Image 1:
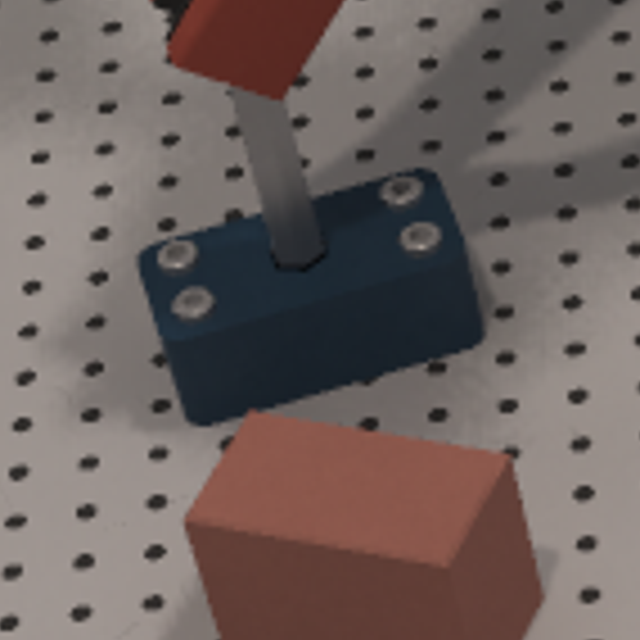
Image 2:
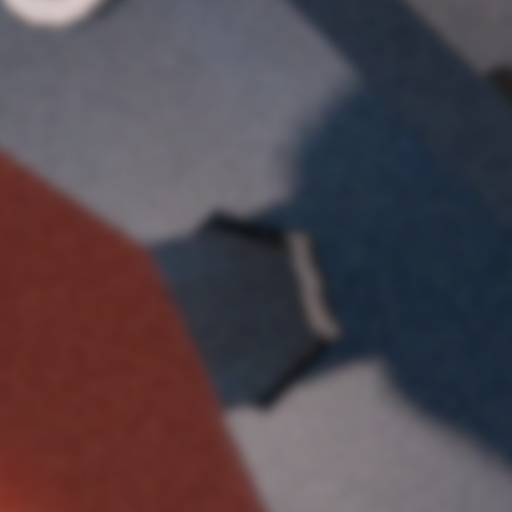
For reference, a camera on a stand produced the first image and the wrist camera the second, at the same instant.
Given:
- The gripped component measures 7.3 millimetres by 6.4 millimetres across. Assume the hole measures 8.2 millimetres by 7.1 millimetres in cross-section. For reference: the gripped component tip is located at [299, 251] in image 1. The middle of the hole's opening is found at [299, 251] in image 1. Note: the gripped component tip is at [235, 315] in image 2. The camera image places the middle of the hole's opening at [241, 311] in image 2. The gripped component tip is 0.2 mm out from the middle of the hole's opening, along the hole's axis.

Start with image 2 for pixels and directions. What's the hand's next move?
It's lined up and straight, so push it straight in.
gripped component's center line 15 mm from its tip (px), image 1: [275, 163]
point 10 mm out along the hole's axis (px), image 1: [283, 193]
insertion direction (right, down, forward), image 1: [0.09, 0.66, 0.74]
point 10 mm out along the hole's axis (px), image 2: [154, 336]
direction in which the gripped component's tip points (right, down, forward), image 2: [0.52, -0.15, 0.84]
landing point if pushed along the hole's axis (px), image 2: [236, 315]
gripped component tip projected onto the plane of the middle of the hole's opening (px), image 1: [299, 252]
